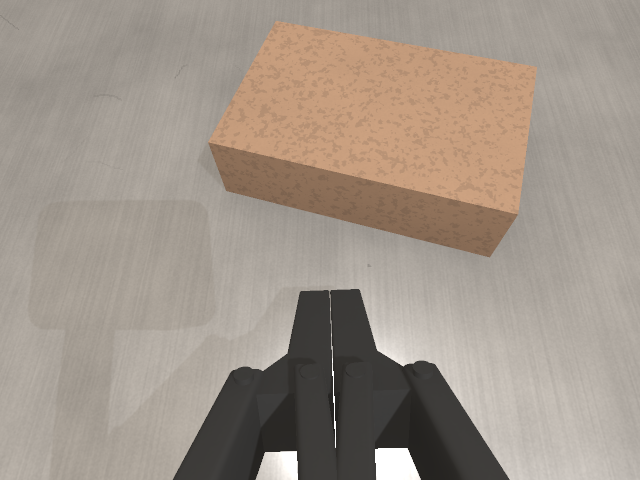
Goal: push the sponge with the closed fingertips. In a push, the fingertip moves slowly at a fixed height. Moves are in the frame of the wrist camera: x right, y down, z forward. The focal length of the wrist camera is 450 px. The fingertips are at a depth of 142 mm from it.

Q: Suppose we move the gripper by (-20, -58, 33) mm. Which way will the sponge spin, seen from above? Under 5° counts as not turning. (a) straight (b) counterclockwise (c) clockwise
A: c

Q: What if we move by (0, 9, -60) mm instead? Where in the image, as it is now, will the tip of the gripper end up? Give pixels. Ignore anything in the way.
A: (338, 417)

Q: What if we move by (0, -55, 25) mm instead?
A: (329, 154)

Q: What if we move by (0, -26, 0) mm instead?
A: (329, 230)
